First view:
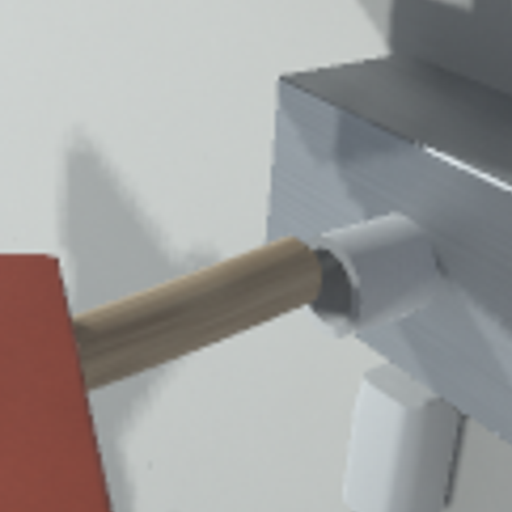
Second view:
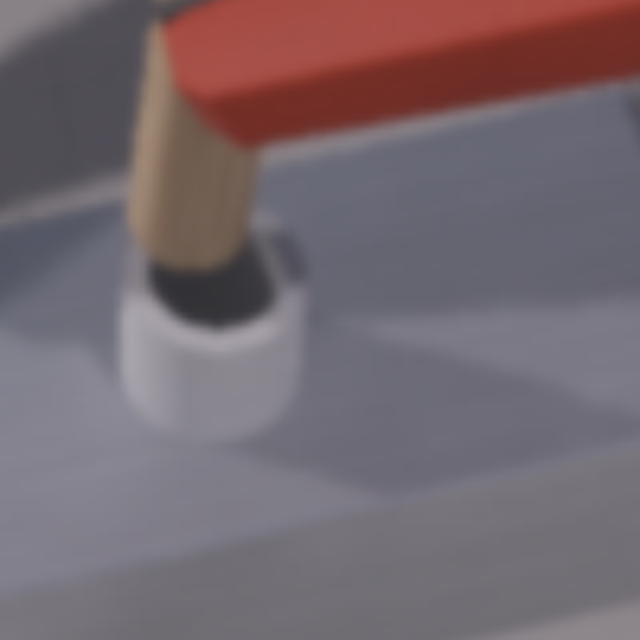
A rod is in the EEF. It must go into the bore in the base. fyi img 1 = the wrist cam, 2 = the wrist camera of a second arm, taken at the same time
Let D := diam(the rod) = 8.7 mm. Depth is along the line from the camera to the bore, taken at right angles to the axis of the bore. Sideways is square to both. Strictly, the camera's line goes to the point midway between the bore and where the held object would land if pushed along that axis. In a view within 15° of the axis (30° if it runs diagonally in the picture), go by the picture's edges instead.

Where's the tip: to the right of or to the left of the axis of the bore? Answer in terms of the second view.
Left
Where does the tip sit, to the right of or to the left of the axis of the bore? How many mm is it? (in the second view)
2 mm left
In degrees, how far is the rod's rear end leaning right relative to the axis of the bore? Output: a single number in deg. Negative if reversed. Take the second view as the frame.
+3
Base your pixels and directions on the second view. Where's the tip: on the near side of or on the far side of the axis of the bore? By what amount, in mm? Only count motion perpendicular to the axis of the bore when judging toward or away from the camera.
2 mm to the far side
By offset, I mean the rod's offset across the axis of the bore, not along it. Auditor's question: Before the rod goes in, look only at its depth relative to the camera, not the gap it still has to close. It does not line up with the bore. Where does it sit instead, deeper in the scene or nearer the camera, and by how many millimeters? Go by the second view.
Deeper in the scene, 2 mm
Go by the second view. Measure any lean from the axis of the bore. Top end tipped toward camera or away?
toward
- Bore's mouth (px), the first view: (326, 287)
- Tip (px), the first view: (306, 266)
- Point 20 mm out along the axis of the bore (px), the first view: (185, 327)
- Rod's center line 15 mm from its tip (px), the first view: (200, 308)
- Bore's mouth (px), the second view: (215, 274)
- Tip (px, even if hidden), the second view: (188, 224)
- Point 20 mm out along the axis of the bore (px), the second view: (225, 107)
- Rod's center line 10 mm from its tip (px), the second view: (199, 155)
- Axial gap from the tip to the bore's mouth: 3 mm
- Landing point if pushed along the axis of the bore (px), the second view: (187, 245)
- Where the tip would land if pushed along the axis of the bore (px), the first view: (322, 261)
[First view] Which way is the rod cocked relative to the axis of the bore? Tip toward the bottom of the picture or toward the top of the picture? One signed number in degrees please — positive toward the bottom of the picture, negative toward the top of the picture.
-6
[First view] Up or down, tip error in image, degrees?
Up 6°
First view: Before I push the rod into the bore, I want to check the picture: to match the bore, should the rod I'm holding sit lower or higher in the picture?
lower
